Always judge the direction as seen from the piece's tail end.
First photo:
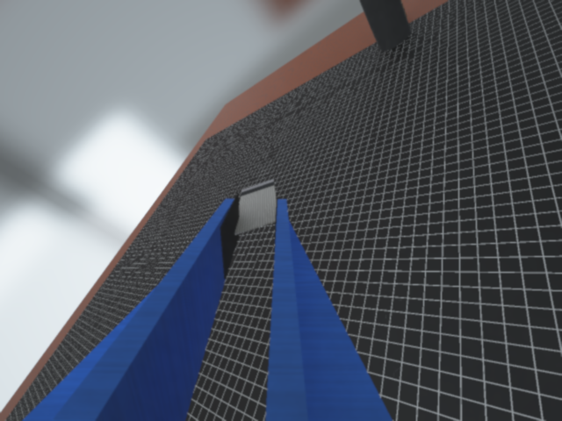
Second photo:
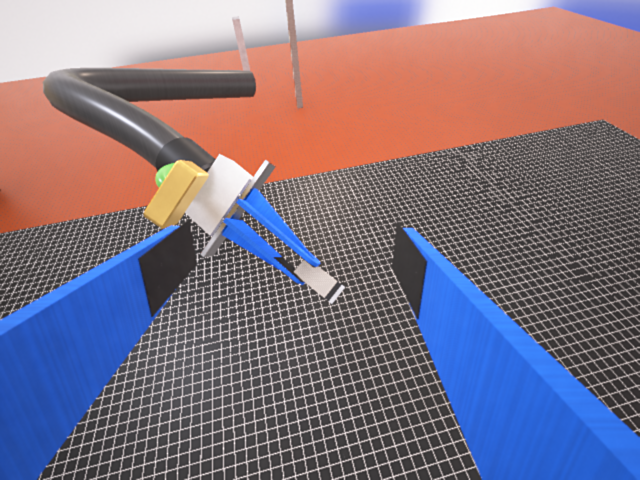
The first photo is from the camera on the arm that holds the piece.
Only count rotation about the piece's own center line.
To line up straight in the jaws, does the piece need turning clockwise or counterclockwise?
clockwise

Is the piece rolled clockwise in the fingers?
no
